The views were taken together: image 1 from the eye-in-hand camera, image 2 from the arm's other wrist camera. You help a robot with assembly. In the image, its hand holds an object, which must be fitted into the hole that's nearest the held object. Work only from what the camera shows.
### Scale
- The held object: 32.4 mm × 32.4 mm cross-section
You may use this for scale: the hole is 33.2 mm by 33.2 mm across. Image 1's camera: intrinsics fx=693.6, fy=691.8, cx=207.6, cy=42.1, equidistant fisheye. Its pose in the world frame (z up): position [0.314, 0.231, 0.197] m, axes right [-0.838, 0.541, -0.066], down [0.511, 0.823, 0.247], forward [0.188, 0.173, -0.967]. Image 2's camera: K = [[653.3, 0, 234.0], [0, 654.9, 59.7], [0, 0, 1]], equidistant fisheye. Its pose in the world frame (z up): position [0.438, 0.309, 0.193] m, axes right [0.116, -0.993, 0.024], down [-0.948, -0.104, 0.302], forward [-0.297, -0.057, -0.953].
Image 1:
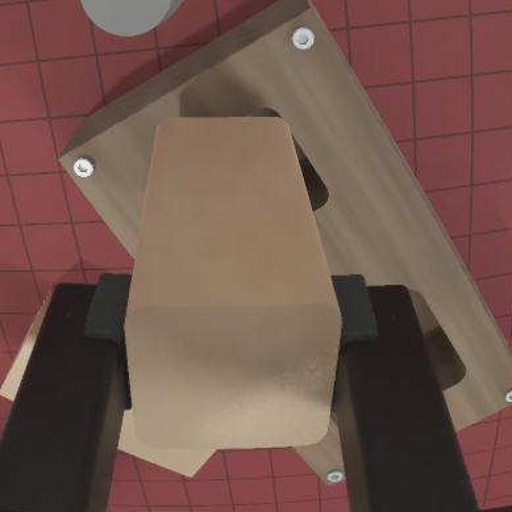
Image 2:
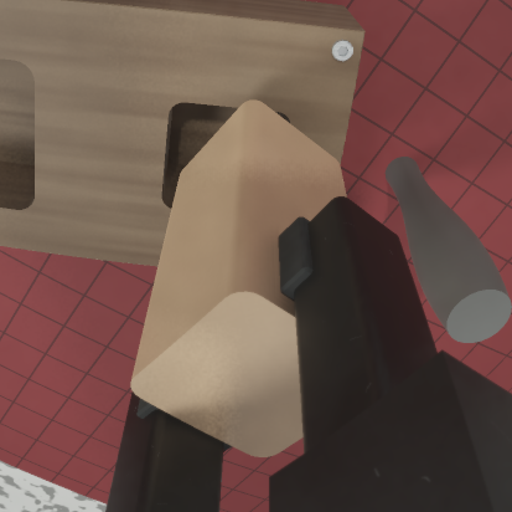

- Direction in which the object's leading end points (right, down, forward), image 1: [0.00, -0.28, 0.96]
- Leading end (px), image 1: x=222, y=177
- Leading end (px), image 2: x=259, y=174
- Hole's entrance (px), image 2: x=224, y=162
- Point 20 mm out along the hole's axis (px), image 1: x=248, y=218
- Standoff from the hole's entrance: 9.7 mm
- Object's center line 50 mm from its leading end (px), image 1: x=228, y=298
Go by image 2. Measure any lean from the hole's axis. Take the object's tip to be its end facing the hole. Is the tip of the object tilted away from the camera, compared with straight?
No
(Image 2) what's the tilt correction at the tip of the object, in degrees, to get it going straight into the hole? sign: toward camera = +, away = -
-2°
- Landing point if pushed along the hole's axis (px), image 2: x=257, y=158
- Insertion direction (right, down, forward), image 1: [0.07, -0.25, 0.97]
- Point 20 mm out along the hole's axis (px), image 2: x=225, y=198
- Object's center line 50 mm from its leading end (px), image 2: x=256, y=298
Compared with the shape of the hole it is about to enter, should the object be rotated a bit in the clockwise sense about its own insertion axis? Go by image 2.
No
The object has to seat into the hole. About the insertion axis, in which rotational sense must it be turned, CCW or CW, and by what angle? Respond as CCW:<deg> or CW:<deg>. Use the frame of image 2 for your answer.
CCW:32
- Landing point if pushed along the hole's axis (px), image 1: x=224, y=161
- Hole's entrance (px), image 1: x=249, y=182
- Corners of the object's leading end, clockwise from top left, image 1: x=155, y=117, x=289, y=116, x=285, y=230, x=160, y=232
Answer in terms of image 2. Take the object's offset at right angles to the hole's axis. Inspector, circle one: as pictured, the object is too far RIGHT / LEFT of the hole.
Right
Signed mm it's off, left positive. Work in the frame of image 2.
-9.1 mm
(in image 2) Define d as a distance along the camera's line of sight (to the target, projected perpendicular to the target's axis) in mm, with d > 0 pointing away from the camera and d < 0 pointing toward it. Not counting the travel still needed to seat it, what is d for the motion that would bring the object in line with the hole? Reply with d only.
0.7
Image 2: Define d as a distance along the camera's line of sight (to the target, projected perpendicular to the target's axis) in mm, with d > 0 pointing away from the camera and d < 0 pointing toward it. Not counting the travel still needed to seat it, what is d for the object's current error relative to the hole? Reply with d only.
-0.7
